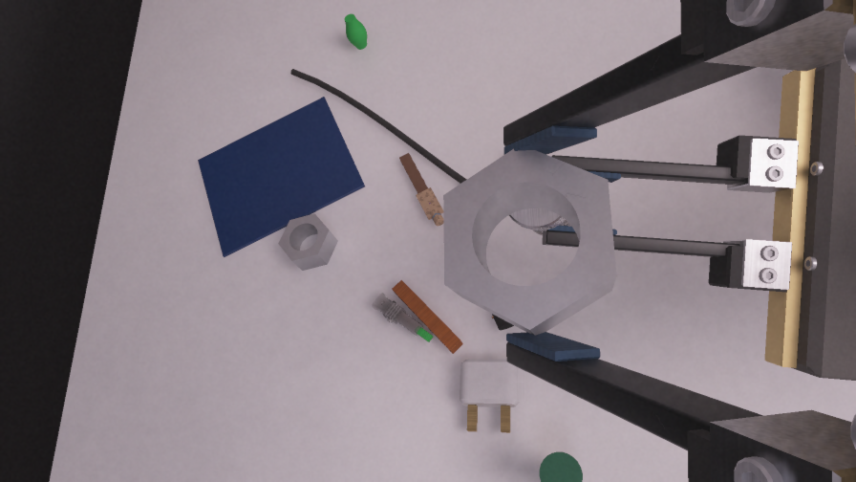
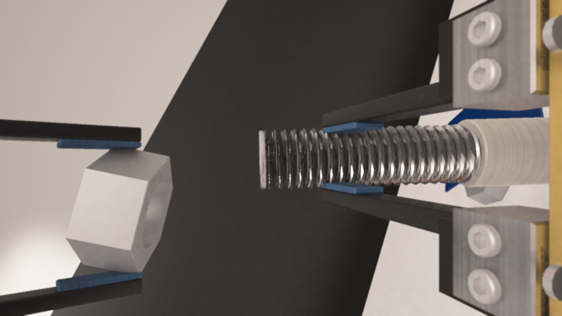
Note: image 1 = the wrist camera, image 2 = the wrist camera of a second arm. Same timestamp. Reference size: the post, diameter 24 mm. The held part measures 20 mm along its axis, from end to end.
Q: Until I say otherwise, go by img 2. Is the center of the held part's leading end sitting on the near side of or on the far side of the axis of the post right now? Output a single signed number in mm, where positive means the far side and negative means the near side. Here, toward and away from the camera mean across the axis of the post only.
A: -3
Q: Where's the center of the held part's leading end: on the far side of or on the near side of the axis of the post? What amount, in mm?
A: Near side, 3 mm
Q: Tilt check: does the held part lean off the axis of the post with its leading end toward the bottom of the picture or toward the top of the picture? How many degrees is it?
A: Down, 14°
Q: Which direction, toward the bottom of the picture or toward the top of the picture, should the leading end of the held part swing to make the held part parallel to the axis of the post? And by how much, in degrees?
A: Up, 14°
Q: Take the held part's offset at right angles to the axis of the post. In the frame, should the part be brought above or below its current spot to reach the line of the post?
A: Above
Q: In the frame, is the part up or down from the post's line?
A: It's down from the line in the frame.
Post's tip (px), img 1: [535, 193]
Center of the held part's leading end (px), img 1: [532, 252]
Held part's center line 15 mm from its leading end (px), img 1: [527, 238]
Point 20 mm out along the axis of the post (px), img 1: [529, 188]
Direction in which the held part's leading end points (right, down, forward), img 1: [0.26, 0.25, 0.93]
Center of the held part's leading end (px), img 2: [155, 214]
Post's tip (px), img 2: [259, 160]
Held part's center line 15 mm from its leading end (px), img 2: [114, 206]
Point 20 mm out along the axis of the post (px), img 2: [207, 161]
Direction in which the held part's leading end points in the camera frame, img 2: [0.98, 0.21, 0.06]
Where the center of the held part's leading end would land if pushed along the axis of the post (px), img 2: [261, 210]
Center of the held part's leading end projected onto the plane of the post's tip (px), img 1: [543, 250]
